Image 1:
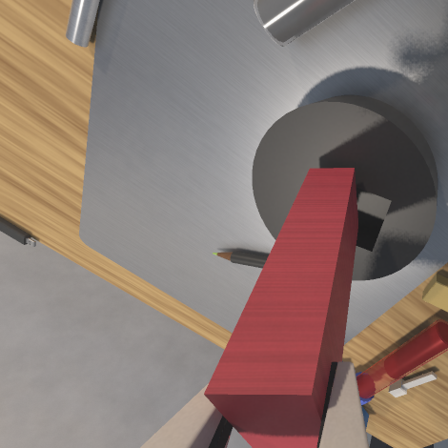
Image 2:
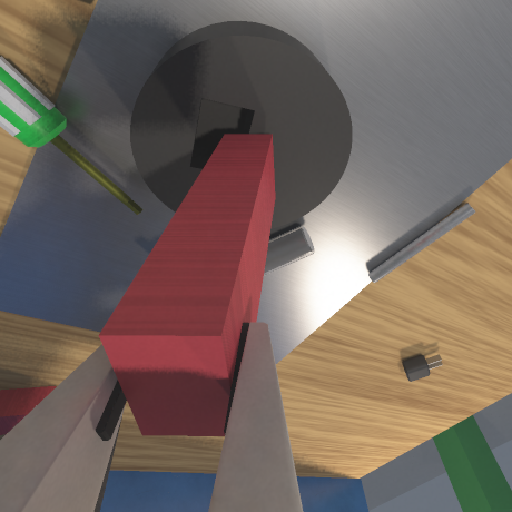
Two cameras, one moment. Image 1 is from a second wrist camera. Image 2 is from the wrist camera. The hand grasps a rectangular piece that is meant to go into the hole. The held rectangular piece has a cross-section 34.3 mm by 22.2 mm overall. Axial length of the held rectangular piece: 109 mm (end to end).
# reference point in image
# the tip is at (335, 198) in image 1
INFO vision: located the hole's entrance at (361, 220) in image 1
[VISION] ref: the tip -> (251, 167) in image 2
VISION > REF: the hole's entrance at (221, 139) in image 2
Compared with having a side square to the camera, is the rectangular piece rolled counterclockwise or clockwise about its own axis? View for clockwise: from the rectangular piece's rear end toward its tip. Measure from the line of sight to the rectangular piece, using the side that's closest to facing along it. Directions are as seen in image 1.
Counterclockwise

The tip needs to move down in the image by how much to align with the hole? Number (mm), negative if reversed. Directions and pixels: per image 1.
+14.1

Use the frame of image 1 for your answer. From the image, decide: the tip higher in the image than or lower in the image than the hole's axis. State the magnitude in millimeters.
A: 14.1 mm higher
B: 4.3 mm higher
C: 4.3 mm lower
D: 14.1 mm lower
A

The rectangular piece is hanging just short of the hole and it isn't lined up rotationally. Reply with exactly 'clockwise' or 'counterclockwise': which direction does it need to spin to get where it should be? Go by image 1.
clockwise

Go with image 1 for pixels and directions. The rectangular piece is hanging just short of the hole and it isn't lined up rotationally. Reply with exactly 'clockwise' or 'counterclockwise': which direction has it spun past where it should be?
counterclockwise

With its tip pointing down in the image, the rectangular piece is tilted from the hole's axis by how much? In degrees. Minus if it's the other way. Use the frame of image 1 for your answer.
-7

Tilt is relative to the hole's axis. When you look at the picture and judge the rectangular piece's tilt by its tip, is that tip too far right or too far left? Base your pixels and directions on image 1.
The tip is too far left.

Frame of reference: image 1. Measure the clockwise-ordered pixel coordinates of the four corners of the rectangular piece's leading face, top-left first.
(309, 168), (354, 167), (358, 224), (319, 224)

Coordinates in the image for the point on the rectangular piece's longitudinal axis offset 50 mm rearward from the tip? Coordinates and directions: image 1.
(319, 261)

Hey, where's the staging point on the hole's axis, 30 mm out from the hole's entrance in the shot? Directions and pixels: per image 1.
(346, 248)

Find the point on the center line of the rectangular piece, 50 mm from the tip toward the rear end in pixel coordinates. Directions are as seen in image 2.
(231, 226)

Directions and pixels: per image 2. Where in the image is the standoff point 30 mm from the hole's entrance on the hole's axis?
(219, 174)

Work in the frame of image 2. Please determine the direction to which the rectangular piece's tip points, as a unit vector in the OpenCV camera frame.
[0.01, -0.48, 0.88]

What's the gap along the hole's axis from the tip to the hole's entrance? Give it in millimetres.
4.2 mm

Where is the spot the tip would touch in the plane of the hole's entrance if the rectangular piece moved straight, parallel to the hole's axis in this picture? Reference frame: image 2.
(250, 163)

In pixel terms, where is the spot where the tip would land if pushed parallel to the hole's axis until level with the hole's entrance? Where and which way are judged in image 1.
(338, 195)
